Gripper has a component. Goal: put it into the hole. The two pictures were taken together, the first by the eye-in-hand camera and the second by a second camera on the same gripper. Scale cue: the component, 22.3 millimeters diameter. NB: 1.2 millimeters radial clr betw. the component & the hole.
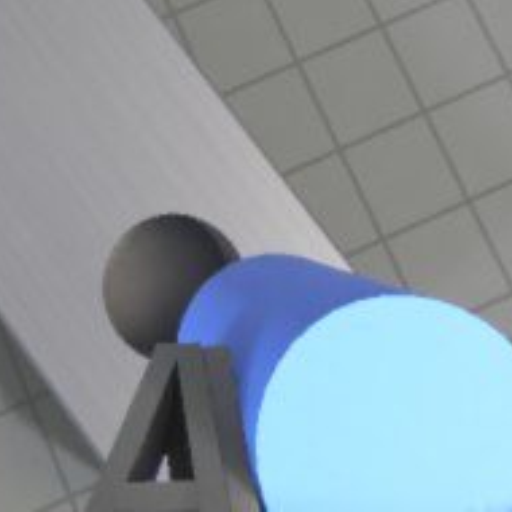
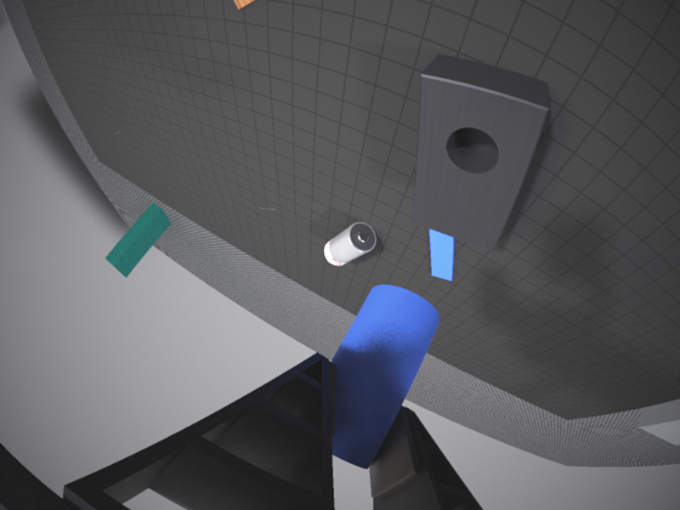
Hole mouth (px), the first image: (175, 288)
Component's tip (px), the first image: (280, 361)
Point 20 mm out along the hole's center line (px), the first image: (192, 301)
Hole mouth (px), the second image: (472, 151)
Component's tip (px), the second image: (404, 307)
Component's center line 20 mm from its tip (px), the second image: (374, 367)
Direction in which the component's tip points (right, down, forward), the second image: [0.48, -0.75, 0.46]
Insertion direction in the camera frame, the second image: [0.48, -0.75, 0.46]
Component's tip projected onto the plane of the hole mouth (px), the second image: (471, 150)
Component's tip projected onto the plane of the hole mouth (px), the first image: (179, 287)
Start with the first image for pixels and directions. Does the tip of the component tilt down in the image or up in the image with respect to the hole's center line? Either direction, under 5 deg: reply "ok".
ok
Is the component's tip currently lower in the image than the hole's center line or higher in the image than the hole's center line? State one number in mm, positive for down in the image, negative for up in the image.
-0.2
